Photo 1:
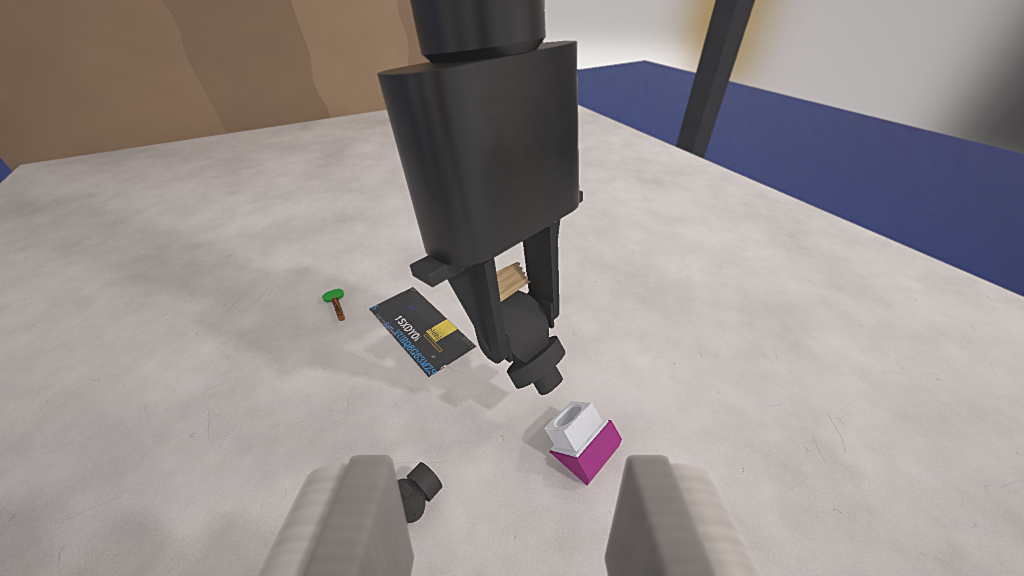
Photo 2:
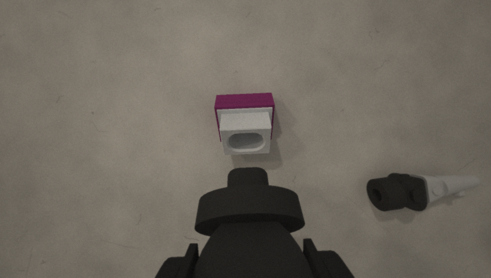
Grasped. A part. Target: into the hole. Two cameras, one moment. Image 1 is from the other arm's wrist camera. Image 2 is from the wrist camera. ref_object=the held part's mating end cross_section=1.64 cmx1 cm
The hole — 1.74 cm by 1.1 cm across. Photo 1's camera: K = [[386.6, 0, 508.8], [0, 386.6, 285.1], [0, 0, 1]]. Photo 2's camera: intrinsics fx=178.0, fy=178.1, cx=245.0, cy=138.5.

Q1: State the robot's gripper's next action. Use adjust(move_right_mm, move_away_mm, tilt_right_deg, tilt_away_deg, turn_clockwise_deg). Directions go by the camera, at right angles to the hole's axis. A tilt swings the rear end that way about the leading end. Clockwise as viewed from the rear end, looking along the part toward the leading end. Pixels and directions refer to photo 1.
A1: adjust(0.0, 0.0, 0, 0, 0)
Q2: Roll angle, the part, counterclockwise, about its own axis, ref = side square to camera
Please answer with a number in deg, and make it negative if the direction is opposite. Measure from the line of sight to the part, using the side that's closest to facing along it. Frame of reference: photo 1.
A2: 30.5
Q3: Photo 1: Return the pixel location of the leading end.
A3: (551, 386)
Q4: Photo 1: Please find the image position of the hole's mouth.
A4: (567, 415)
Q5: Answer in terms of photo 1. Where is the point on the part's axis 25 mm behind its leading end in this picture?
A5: (529, 347)
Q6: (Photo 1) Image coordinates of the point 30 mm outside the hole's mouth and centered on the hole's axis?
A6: (541, 368)
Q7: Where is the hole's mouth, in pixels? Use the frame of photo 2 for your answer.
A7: (246, 142)
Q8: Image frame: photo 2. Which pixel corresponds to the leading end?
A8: (247, 174)
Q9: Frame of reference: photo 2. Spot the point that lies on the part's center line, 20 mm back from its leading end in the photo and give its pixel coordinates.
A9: (249, 224)
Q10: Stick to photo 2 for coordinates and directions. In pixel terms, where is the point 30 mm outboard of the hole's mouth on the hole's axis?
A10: (248, 199)
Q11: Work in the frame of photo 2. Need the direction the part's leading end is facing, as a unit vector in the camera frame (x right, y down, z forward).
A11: [-0.03, -0.69, 0.73]
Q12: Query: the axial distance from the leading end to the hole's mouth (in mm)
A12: 18.7
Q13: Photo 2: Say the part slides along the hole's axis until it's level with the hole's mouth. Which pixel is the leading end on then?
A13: (246, 142)
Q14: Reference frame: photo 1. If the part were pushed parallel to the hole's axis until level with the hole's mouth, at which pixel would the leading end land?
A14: (567, 415)
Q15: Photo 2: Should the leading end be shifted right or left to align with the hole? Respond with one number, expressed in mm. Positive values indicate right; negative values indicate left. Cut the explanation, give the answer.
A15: 0.0
